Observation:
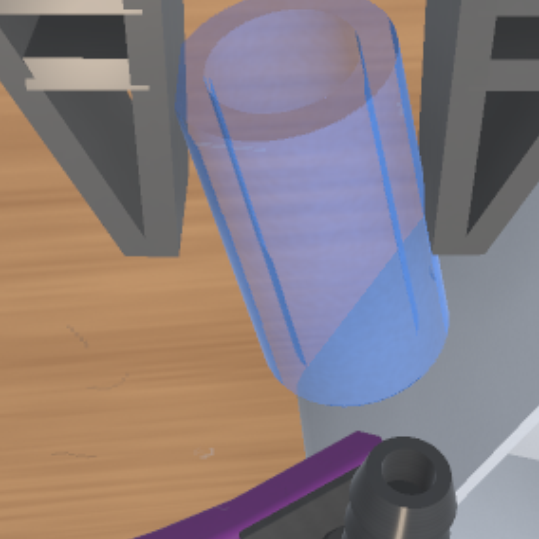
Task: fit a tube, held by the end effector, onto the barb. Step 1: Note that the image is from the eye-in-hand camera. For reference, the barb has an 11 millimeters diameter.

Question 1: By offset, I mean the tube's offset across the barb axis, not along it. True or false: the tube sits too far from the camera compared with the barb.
False

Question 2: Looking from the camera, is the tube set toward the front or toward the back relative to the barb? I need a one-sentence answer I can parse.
It is set toward the front.

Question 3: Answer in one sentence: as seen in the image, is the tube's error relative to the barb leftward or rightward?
Its error is leftward.

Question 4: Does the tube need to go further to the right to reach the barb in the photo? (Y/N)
Y

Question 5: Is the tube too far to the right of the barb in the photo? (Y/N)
N

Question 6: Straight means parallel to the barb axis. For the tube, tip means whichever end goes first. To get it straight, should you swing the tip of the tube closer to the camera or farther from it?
closer

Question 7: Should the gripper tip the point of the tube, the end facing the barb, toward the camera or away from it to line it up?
Toward the camera

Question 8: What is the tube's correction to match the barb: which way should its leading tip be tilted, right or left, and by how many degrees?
Left, 14 degrees
